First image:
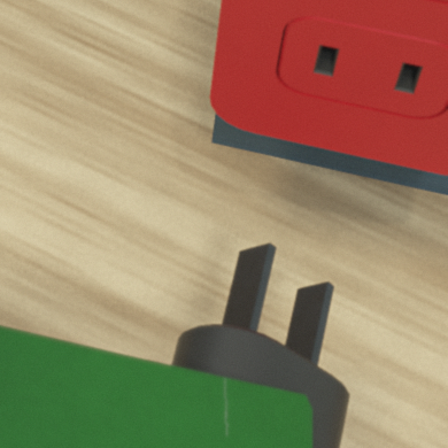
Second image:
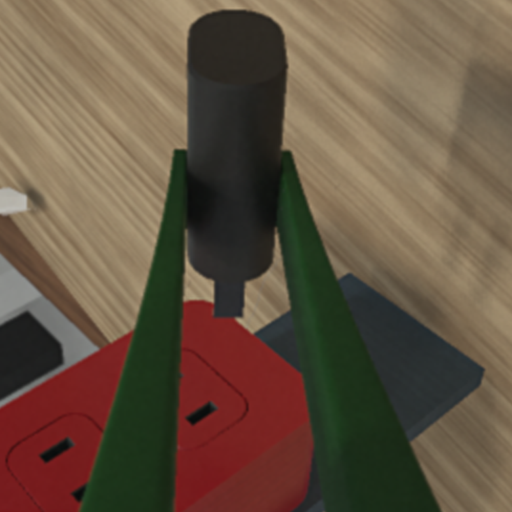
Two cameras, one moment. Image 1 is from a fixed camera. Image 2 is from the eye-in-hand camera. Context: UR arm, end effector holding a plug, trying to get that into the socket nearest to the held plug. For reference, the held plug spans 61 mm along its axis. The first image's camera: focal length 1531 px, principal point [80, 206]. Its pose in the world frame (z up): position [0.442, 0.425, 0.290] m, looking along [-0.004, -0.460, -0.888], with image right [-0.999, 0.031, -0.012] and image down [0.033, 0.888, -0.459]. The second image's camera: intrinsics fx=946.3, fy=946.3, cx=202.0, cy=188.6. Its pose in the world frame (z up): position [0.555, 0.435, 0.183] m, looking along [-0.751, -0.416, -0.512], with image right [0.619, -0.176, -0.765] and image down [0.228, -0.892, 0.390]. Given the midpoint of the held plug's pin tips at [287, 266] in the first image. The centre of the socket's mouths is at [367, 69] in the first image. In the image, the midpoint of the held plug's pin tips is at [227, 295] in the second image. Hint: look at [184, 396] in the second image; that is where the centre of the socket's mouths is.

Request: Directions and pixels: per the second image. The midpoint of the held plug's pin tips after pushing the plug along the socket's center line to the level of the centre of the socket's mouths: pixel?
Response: [224, 392]
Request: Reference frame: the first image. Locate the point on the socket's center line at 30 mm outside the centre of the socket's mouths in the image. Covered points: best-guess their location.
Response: [330, 239]
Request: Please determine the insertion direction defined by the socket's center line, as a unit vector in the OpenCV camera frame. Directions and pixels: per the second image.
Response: [-0.01, 0.79, 0.61]
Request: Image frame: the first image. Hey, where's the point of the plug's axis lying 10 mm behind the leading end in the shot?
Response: [274, 326]
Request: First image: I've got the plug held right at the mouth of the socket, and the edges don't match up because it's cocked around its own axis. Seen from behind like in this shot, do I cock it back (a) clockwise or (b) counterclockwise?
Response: b
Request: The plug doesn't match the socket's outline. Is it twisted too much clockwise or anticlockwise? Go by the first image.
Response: clockwise
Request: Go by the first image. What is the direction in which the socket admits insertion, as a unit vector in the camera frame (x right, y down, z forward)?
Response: [0.26, -0.86, 0.44]
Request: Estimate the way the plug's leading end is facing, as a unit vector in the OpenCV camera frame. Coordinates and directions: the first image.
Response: [0.26, -0.86, 0.44]
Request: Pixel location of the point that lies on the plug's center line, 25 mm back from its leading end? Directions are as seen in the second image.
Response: [231, 205]
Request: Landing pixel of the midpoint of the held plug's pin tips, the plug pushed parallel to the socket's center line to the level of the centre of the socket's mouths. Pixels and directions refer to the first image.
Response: [327, 90]
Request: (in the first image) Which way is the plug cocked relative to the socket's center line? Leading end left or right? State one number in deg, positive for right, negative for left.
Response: 0
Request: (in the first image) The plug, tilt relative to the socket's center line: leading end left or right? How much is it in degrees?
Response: 0°
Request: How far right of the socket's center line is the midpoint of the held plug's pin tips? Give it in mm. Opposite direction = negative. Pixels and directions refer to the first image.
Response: -5.3
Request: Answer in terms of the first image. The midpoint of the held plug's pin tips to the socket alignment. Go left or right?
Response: Right
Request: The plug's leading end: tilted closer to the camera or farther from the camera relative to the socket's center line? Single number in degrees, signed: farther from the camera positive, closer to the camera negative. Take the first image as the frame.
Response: 0
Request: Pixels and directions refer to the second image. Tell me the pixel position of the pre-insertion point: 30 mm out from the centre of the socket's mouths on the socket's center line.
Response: [183, 305]
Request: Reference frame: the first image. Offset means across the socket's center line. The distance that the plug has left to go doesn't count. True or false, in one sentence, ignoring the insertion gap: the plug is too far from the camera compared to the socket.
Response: True, it is too far from the camera.
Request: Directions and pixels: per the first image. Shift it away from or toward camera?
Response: Toward
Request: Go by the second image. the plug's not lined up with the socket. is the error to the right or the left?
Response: to the right
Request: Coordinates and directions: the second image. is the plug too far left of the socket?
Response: no
